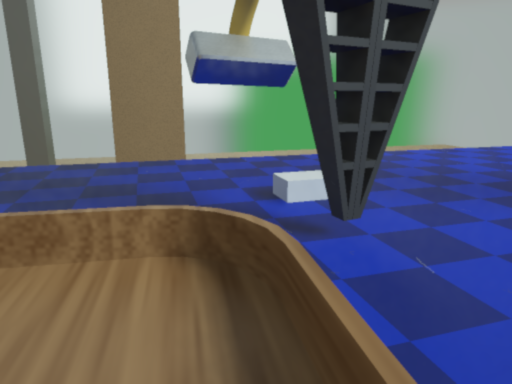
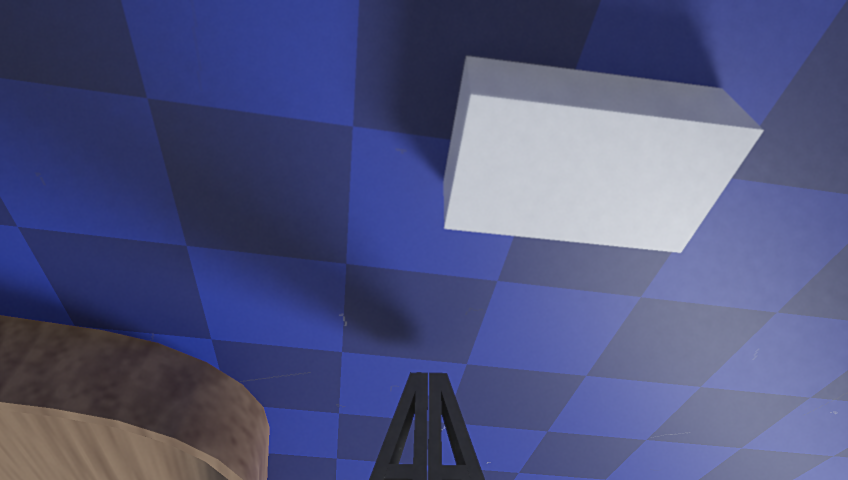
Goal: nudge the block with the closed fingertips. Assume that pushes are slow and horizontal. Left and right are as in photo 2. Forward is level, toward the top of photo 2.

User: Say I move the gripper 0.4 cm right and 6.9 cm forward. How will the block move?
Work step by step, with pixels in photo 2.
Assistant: The push goes from (428, 381) to (459, 124).
In photo 2, it goes mostly up.
The center of mass is at (579, 160). Projected to the push's height, it's at (582, 166).
The push's line passes left of the center of mass.
Pushing up, left of the center of mass, turns it clockwise.
Answer: It slides, and turns clockwise by about 40° (seen from above).

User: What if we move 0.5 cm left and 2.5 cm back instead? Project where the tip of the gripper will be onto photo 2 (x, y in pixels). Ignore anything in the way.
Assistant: (410, 432)

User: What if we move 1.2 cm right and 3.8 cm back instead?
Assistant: (467, 451)

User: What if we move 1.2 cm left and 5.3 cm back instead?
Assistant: (389, 471)

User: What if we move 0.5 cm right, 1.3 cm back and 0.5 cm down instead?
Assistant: (448, 390)
